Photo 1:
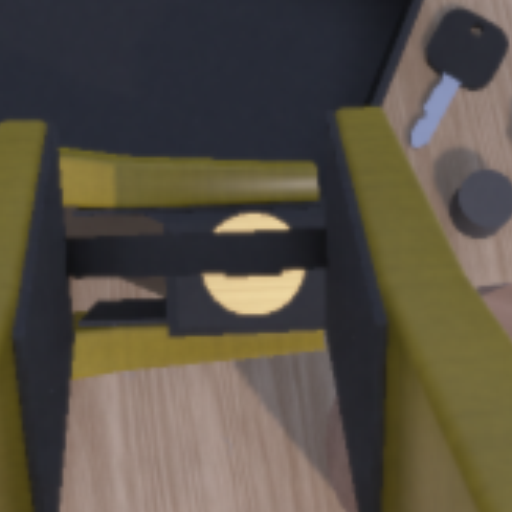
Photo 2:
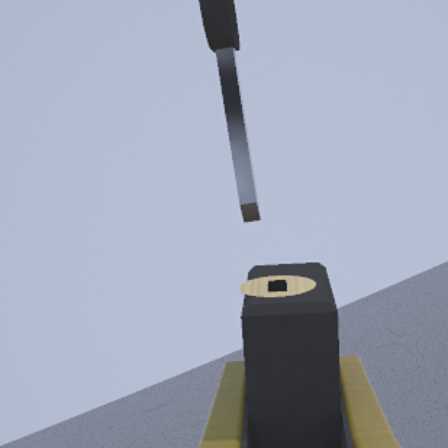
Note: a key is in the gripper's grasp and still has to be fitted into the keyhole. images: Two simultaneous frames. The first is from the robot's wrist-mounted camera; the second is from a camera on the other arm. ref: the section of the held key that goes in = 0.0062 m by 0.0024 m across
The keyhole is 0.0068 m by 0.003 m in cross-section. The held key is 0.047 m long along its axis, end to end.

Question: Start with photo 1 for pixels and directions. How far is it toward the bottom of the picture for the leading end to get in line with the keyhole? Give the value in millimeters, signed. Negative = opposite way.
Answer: +2.6

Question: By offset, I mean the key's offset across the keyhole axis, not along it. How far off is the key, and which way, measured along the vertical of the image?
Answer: 2.6 mm toward the top
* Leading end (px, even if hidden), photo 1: [196, 252]
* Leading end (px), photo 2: [252, 220]
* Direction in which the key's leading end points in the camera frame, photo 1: [-0.02, 0.22, 0.97]
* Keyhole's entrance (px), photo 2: [277, 286]
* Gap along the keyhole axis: 11.8 mm
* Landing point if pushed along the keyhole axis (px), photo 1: [196, 242]
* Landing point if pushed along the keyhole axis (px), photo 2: [257, 299]
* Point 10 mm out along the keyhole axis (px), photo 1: [257, 273]
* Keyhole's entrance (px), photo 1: [253, 264]

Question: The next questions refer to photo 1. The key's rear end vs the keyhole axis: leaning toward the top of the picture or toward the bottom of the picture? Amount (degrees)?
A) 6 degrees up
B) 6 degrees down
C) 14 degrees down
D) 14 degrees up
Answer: A

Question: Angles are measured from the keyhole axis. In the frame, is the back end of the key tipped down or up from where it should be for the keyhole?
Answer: up
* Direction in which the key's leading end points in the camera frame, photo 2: [0.14, 0.96, 0.25]

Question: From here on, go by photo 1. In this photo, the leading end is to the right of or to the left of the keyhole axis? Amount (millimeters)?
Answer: Left, 6.8 mm

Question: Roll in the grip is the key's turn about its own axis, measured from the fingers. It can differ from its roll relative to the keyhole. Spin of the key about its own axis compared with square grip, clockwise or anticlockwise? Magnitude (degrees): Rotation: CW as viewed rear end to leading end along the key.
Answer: 0 degrees
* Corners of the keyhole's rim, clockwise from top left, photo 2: [268, 280], [286, 279], [287, 291], [267, 292]
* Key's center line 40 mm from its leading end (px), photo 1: [196, 253]
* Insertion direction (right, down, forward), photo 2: [0.05, 0.97, 0.25]
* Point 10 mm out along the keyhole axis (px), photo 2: [273, 223]
